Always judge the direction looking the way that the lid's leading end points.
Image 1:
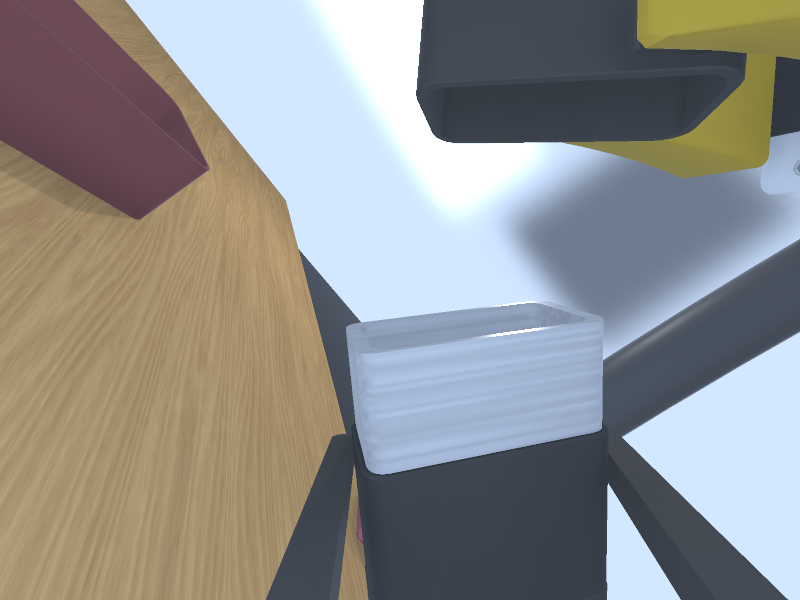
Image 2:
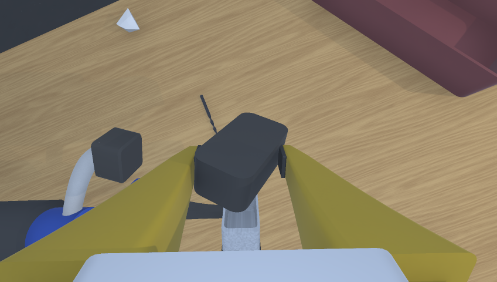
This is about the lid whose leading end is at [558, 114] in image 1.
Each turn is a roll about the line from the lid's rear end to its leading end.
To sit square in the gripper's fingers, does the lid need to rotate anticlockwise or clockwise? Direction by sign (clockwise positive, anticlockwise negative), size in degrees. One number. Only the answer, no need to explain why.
-29

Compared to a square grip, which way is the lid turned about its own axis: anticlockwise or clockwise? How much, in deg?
29° clockwise
